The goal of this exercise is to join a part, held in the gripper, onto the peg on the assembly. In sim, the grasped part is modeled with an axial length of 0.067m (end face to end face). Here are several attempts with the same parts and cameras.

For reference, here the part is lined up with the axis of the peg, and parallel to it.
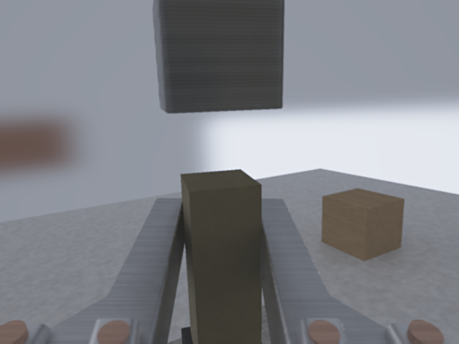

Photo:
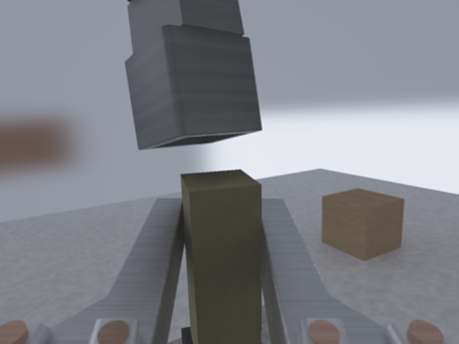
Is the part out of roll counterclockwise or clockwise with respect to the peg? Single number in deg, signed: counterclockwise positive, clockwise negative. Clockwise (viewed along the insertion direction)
25
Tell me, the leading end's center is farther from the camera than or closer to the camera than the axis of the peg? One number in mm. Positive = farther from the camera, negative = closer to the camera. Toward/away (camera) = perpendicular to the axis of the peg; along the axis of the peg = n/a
6.6
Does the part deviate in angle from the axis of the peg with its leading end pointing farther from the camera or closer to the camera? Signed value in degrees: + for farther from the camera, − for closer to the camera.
-13
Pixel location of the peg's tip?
(217, 178)
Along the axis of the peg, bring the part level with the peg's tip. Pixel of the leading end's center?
(200, 173)
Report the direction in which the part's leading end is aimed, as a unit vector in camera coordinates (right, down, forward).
[0.14, 0.99, 0.04]
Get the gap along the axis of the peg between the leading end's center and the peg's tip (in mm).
9.1 mm

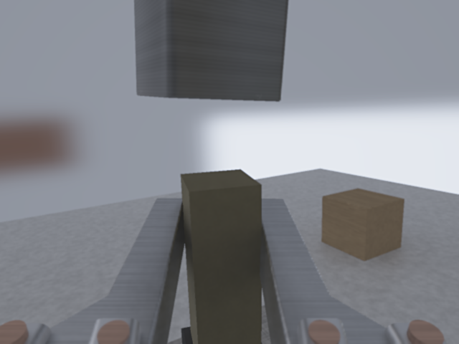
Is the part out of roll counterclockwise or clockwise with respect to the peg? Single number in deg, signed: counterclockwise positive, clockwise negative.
14
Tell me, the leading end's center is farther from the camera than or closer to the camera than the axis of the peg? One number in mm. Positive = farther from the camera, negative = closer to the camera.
-4.9
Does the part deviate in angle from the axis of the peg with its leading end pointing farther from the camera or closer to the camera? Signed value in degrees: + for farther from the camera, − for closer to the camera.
0
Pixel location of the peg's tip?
(217, 178)
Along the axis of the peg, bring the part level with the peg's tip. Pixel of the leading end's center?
(208, 184)
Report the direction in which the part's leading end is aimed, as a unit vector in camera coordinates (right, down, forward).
[-0.04, 0.97, 0.24]
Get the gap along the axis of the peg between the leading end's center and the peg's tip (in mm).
20.3 mm

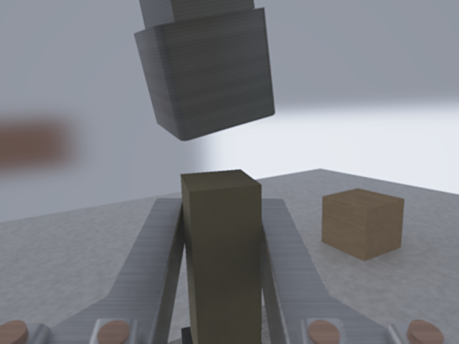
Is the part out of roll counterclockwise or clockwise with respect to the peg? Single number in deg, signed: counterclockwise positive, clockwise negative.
10
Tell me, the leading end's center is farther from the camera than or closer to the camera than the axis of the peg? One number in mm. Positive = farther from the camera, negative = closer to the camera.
7.6
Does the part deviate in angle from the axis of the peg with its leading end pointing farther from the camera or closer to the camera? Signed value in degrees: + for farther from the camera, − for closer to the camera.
9
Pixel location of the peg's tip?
(217, 178)
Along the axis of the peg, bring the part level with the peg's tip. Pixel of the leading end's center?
(214, 172)
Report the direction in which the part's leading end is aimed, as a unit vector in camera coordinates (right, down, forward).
[0.17, 0.90, 0.41]
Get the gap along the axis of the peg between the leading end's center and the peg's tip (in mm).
14.6 mm

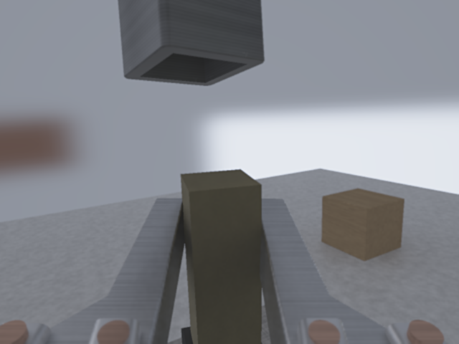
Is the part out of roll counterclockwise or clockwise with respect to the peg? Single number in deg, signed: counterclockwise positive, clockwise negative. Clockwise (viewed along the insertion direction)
21
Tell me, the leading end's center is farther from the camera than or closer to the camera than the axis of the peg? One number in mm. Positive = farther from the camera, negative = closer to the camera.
0.7
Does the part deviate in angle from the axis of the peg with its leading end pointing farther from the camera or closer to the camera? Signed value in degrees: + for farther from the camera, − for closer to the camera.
-12
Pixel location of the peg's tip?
(217, 178)
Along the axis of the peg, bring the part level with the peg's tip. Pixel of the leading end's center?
(197, 179)
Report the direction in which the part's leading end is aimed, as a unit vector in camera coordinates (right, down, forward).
[0.06, 1.00, 0.05]
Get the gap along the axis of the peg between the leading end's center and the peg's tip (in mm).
26.8 mm

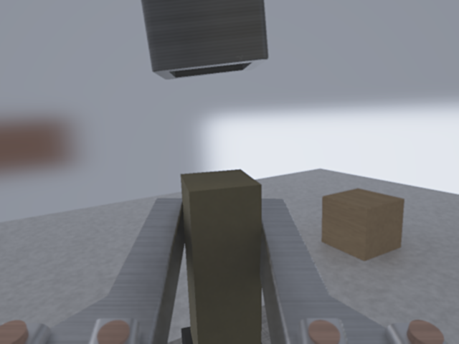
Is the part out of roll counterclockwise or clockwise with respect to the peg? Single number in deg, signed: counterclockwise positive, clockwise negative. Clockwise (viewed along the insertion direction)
-10
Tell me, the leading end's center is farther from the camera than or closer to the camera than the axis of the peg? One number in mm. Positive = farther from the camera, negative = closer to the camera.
4.6
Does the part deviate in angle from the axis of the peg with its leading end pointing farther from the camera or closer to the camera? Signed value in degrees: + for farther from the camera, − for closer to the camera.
-1
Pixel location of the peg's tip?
(217, 178)
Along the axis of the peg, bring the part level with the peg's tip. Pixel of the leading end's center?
(214, 174)
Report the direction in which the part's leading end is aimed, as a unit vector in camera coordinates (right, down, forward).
[0.11, 0.97, 0.23]
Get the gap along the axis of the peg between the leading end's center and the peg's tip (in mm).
26.8 mm

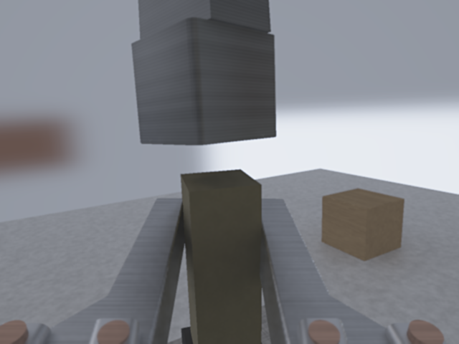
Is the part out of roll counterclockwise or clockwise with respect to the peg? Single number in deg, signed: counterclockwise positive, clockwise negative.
29
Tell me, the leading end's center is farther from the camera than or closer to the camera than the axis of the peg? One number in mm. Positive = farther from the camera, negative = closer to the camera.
0.9
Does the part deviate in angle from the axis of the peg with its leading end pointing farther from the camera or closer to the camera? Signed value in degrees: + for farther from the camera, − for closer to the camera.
-5
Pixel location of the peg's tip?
(217, 178)
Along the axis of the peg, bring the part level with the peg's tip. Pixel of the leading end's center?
(209, 178)
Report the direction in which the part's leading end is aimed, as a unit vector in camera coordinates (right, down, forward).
[0.05, 0.98, 0.17]
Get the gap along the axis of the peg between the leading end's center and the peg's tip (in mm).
9.9 mm

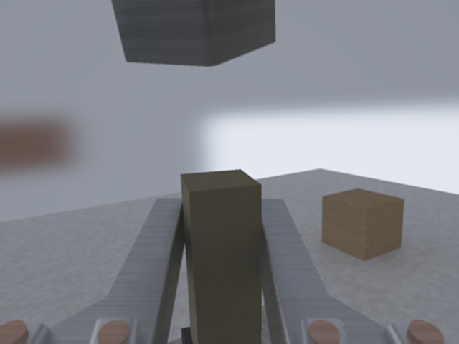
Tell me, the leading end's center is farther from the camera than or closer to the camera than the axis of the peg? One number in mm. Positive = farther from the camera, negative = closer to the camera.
-1.9
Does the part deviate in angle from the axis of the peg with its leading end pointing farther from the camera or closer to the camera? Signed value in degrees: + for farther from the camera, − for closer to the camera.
16
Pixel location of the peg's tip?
(217, 178)
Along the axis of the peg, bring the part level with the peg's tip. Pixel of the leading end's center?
(208, 181)
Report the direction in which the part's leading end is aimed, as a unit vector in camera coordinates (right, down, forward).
[0.09, 0.86, 0.51]
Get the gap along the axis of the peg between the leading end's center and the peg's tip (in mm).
30.6 mm
